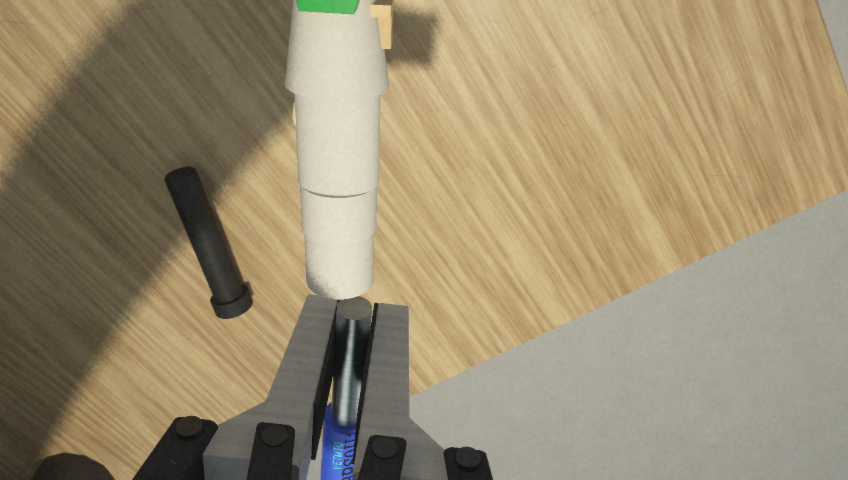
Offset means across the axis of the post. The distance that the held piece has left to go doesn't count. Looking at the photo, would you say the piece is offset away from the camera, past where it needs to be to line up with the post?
No
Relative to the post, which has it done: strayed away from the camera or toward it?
toward
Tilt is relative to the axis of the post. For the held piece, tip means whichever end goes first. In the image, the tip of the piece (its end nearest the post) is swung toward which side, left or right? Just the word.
right
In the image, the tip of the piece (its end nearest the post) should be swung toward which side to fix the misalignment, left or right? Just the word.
left
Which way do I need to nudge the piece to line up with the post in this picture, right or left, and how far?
Right, 3.4 mm
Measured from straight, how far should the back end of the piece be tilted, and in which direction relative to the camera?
7.4°, toward the camera
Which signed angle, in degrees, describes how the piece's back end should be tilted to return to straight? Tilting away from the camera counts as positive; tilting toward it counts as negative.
-7.4°
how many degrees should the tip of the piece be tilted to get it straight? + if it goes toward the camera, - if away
-7.4°
